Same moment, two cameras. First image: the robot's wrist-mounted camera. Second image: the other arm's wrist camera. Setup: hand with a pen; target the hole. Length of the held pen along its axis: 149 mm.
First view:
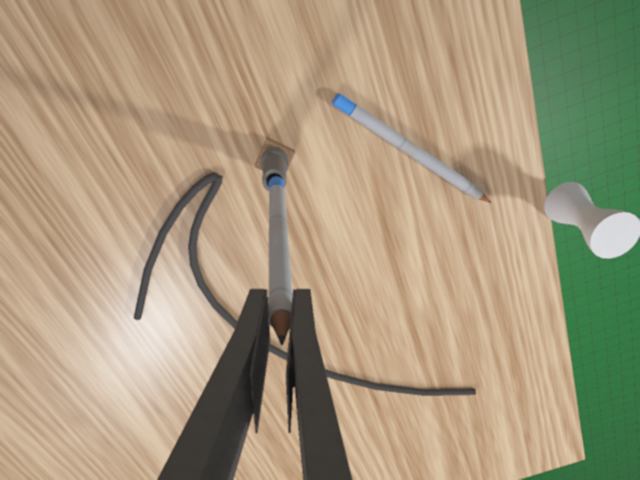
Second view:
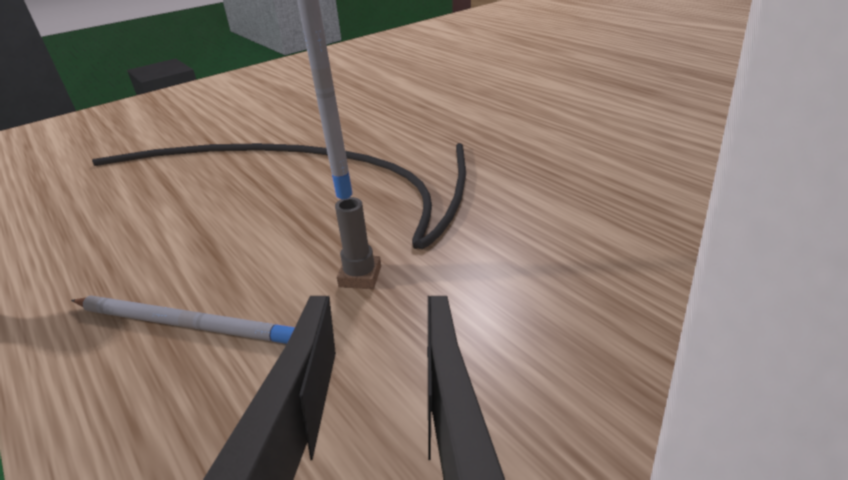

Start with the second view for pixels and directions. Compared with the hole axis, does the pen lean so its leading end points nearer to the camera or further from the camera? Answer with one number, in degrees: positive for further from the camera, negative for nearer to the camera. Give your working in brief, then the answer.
Leading end at (344, 196)
50 mm back along its center line: (328, 109)
If it were straight, that would be at (330, 109)
The difference has a component of 0.5 px further from the camera
At about 0.76 px/mm, that's 0.5 / 0.76 = 0.7 mm
Its tail end leans asin(0.7 / 50) = 1° that way, so its leading end points nearer to the camera
=> -1

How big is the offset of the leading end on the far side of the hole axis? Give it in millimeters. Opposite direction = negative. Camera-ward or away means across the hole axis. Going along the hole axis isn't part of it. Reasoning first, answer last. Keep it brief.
The second view: leading end at (344, 196), hole at (348, 204)
The first view: leading end at (276, 183), hole at (274, 181)
Let g be the gap along the axis, d the offset away from the second view's camera, and s the offset to the right in the second view
s ≈ -1.4 mm
In the second view it looks 4.8 mm out along the axis: 0.85 g + 0.52 d = 4.8
In the first view it looks 1.2 mm out along the axis: 0.33 g + 0.94 d - 0.05 s = 1.2
Solving: g = 6.3 mm, d = -1.0 mm
=> -1.0

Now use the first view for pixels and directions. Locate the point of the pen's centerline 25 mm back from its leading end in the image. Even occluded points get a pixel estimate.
(277, 198)

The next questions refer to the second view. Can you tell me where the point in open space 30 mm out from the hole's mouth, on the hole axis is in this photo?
(340, 155)

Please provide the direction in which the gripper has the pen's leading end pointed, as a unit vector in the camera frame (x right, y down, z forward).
[0.07, 0.81, 0.58]

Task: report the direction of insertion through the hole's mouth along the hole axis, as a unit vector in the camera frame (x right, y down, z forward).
[0.05, 0.81, 0.59]

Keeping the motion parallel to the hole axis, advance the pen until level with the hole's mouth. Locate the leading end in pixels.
(346, 205)

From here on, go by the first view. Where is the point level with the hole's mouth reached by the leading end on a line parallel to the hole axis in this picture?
(276, 179)

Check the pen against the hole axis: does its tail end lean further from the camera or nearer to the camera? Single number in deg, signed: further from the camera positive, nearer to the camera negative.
1
